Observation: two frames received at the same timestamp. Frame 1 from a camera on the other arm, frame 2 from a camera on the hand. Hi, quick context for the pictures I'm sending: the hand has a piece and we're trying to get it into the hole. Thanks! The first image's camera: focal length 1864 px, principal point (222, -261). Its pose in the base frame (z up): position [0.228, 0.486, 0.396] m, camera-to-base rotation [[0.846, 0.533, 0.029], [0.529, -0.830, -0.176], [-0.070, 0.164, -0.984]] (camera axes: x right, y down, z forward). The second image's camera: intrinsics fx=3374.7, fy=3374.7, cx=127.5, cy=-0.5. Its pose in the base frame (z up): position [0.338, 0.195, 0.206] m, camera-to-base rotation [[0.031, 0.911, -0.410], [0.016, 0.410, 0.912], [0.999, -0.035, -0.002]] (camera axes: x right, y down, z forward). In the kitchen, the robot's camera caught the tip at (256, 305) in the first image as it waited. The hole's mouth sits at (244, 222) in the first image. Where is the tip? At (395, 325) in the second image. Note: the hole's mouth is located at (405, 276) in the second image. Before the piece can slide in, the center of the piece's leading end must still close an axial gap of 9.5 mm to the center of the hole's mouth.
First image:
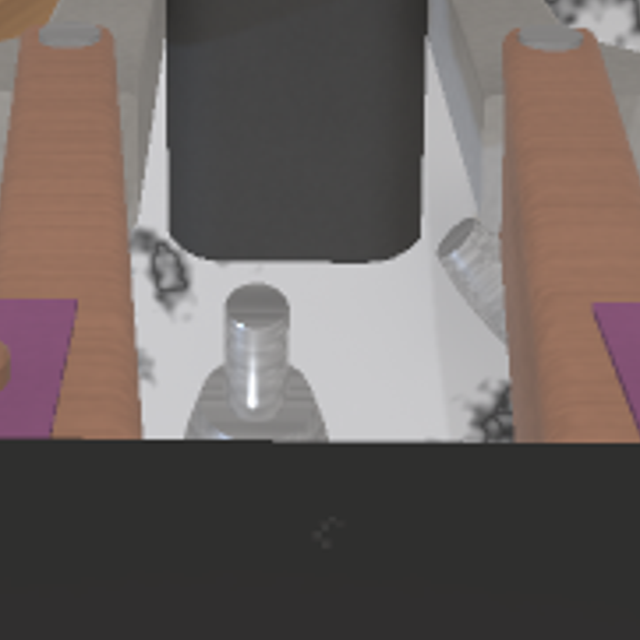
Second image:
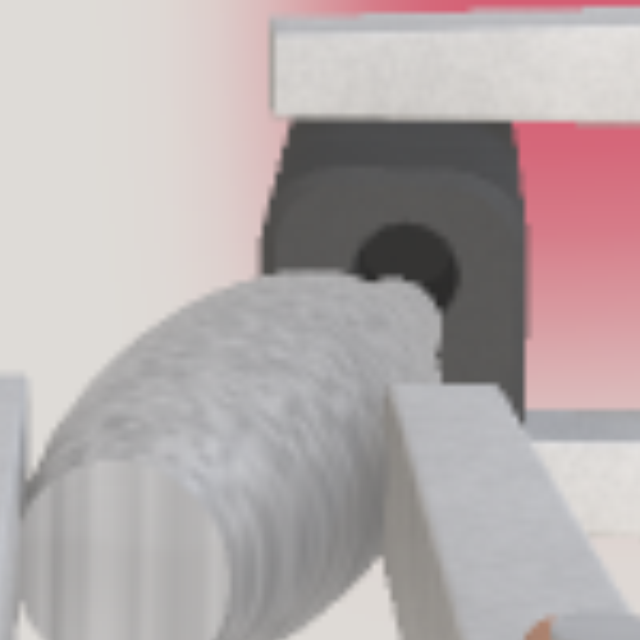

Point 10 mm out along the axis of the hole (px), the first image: (244, 312)
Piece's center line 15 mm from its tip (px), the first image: (256, 412)
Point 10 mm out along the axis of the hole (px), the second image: (403, 308)
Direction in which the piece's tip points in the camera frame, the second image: [0.31, -0.12, 0.94]
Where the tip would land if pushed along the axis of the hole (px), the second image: (397, 294)
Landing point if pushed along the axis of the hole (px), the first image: (257, 219)
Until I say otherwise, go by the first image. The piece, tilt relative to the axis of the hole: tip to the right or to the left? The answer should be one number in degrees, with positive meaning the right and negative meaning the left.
0
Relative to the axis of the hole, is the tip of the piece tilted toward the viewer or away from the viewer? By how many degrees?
Toward, 13°
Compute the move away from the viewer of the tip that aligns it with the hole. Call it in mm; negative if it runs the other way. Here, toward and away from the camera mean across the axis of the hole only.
-0.5
